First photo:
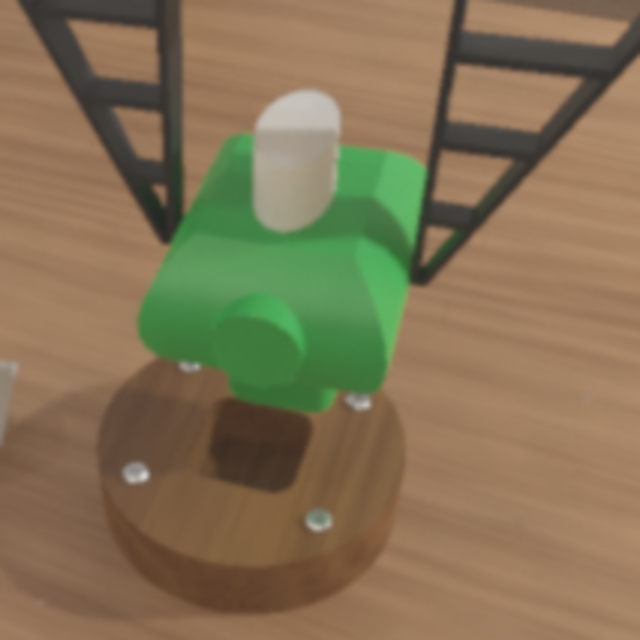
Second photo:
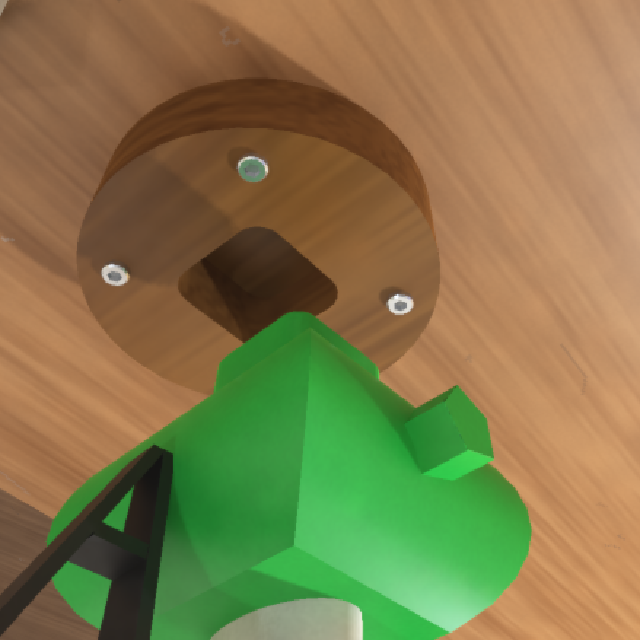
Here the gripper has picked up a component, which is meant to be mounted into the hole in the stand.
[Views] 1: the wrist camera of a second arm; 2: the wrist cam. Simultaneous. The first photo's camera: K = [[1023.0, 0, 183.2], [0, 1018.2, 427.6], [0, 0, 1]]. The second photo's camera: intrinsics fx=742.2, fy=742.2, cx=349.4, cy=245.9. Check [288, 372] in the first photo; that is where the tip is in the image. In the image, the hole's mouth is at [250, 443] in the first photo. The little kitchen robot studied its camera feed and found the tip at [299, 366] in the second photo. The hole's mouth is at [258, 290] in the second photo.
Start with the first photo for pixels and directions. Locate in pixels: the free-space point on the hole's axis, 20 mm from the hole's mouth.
[251, 384]
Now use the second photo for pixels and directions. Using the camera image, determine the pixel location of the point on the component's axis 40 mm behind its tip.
[285, 573]
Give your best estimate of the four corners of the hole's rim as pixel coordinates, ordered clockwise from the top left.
[166, 285], [259, 217], [349, 295], [257, 353]
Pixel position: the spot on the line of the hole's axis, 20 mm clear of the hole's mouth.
[249, 362]
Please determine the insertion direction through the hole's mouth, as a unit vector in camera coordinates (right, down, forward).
[-0.01, -0.62, 0.78]
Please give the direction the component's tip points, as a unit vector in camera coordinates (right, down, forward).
[-0.01, -0.61, 0.79]
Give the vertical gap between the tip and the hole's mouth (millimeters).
20 mm
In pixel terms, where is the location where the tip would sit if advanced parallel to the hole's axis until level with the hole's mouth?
[302, 294]
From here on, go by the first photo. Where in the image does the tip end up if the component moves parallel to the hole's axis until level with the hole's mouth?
[285, 431]
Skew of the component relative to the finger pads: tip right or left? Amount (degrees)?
Right, 1 degree
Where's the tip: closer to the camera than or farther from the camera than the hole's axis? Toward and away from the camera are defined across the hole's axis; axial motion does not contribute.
Farther
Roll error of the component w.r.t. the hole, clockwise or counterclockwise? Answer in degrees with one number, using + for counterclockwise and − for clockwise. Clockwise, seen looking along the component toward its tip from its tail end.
+2
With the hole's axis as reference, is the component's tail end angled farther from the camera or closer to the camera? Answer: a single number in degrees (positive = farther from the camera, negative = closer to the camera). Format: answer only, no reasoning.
0
